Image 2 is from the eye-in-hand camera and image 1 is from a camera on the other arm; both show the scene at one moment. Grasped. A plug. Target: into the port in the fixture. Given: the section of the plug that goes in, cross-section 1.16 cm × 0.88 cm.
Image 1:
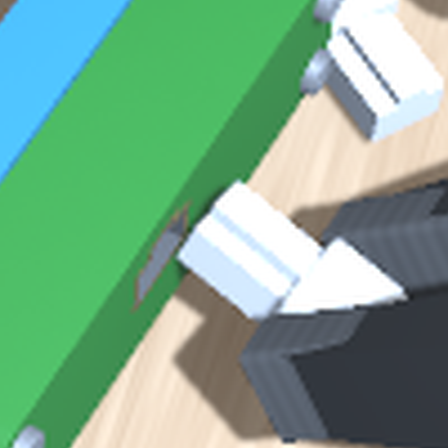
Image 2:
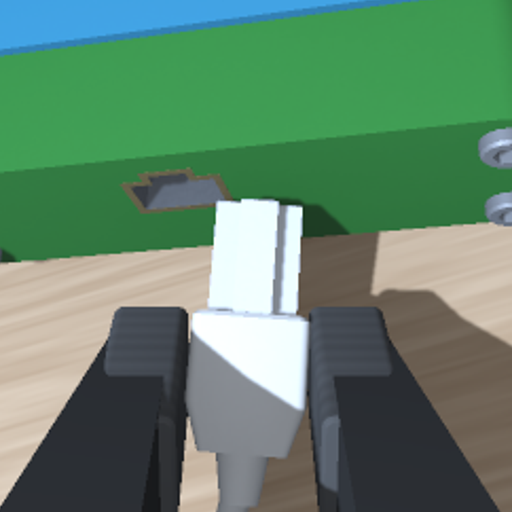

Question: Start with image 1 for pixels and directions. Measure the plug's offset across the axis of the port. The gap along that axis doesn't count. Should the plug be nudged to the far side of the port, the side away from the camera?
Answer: No
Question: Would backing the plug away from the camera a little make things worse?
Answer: Yes
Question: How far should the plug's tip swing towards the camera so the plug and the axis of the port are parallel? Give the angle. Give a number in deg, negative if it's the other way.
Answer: -8
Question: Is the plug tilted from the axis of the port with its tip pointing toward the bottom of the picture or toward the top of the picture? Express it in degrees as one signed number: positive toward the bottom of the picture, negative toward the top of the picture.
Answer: -12
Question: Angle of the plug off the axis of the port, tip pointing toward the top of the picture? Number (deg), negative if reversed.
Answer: 12
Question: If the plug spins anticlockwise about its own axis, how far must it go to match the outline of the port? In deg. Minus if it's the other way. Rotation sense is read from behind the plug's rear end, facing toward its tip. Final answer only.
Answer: 14
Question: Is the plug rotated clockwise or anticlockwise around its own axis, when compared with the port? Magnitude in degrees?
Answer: 14° clockwise
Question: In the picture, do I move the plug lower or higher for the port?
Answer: Move it lower in the picture.
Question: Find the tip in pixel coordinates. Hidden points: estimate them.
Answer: (206, 218)
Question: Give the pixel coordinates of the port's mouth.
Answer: (161, 256)
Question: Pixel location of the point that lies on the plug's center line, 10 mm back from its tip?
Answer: (264, 265)
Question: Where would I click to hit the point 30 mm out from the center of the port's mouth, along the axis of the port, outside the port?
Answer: (365, 361)
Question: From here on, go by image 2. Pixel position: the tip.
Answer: (260, 208)
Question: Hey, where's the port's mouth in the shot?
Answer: (178, 194)
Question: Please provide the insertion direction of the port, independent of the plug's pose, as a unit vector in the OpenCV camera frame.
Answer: [0.03, -0.83, 0.56]
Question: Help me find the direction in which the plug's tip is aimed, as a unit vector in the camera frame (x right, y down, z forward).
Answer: [0.07, -0.94, 0.33]
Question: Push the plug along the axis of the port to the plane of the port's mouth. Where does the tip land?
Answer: (260, 200)
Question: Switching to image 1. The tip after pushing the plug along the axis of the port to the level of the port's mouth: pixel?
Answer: (198, 214)
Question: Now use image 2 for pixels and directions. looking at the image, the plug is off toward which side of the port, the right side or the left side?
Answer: the right side
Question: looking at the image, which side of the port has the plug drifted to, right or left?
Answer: right
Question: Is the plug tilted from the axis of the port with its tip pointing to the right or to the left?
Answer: Right
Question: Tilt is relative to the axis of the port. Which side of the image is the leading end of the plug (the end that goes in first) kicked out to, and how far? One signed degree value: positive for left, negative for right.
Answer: -2°
